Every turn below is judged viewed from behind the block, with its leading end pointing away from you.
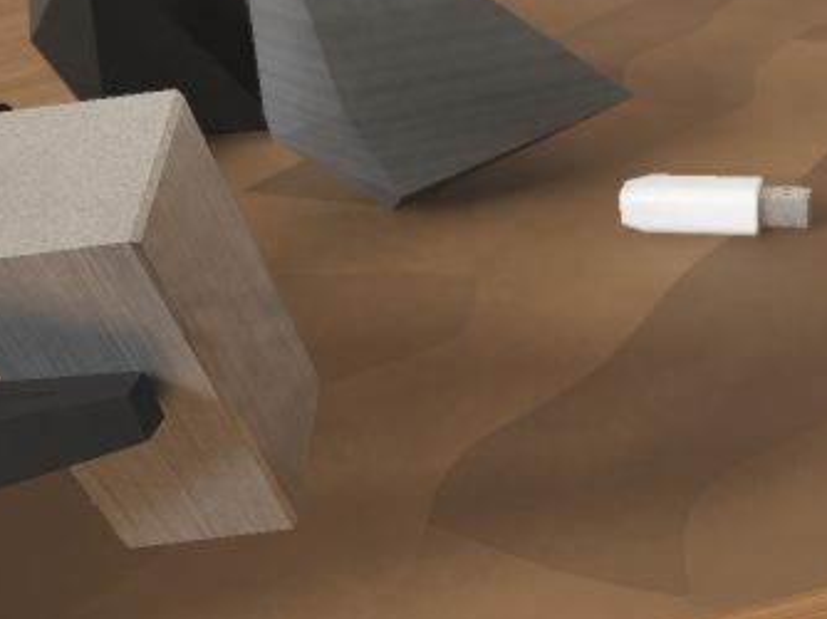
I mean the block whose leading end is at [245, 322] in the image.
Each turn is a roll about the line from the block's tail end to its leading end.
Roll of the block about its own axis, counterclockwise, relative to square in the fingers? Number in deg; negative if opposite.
-16
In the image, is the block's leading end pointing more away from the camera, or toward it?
toward
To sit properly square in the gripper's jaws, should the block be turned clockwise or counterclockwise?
counterclockwise
